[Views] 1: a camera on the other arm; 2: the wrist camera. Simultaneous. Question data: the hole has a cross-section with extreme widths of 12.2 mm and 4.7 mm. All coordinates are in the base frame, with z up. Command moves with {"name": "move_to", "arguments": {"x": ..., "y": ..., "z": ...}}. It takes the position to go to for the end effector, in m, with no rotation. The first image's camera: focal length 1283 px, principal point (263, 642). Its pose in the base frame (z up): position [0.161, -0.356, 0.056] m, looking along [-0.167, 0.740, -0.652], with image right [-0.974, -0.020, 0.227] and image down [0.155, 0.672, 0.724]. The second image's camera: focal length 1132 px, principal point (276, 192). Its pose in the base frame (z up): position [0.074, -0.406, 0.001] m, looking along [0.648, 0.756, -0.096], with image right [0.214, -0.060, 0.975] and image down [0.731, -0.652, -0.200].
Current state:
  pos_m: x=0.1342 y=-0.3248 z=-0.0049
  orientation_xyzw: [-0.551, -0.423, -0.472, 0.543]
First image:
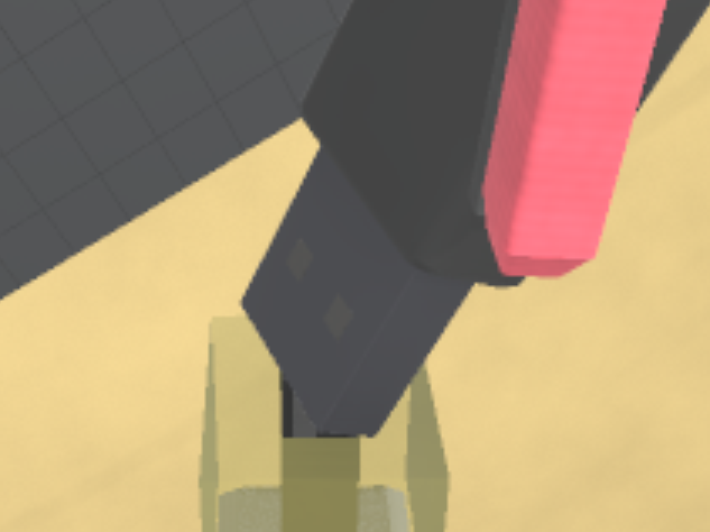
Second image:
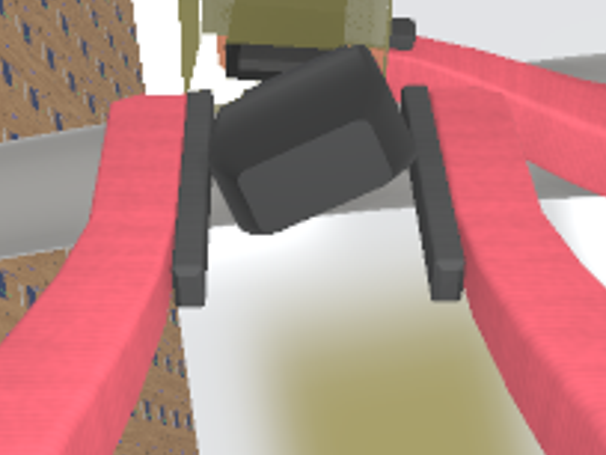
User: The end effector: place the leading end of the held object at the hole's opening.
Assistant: {"name": "move_to", "arguments": {"x": 0.1328, "y": -0.3221, "z": -0.0065}}
